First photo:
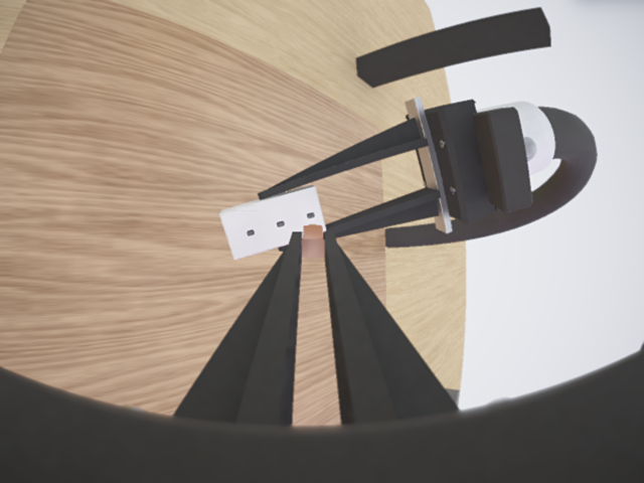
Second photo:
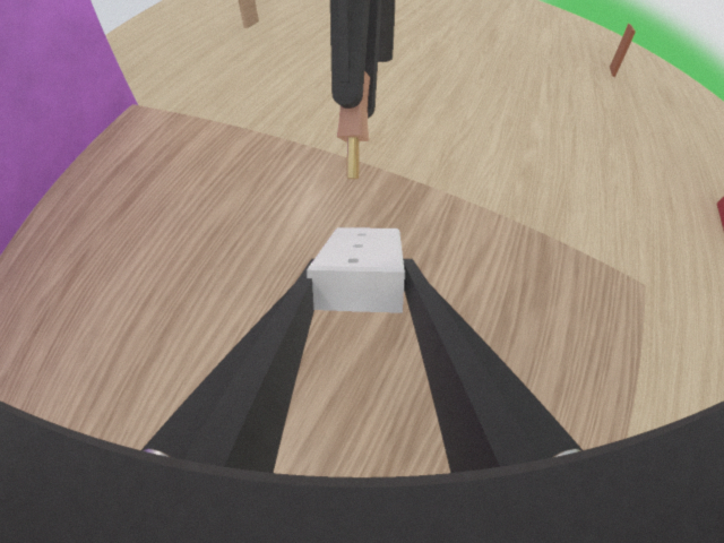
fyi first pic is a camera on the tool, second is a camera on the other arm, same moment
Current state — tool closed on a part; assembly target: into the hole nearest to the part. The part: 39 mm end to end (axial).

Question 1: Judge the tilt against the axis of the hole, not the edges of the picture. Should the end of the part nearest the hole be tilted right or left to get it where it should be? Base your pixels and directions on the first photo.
left

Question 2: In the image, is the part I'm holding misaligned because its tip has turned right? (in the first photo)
Yes

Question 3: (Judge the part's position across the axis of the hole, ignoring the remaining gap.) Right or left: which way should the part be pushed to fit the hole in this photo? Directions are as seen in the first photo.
It should be pushed to the right.

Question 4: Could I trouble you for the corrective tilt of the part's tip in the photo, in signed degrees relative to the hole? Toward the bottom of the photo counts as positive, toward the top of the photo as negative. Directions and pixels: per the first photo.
+2°

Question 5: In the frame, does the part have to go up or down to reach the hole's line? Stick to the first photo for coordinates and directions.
It has to go up in the frame.
